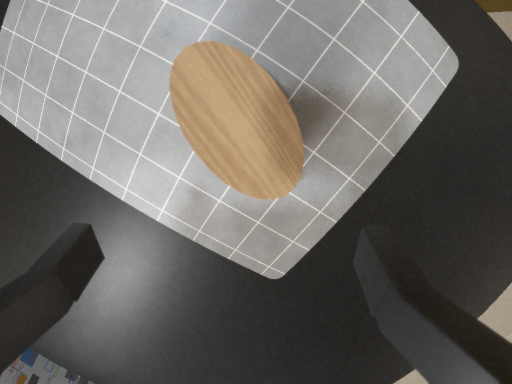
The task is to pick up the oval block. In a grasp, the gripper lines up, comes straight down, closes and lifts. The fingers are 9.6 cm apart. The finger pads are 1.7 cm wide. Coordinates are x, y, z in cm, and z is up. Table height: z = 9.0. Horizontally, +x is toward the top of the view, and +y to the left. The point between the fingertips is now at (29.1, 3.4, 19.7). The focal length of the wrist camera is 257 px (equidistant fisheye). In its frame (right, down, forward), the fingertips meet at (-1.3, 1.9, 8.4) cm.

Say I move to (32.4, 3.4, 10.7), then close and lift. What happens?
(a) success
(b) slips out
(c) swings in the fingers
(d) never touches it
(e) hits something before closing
a
